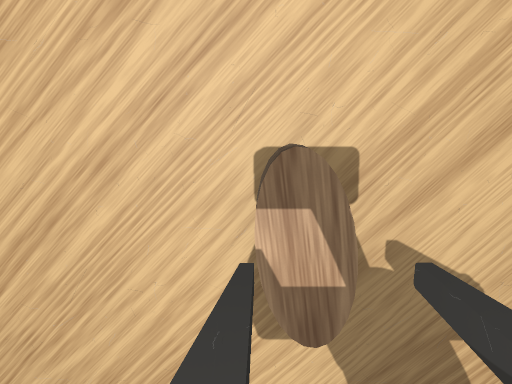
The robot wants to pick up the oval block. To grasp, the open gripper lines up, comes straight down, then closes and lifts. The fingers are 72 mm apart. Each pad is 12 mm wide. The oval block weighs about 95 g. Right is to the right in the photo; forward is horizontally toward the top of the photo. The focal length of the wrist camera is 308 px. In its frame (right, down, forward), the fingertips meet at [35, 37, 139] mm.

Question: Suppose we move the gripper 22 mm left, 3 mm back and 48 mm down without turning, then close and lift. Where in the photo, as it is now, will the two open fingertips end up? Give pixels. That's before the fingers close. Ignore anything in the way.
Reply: [220, 241] and [339, 241]

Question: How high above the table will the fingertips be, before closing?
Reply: 13 mm

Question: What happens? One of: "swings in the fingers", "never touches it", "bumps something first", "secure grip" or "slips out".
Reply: bumps something first
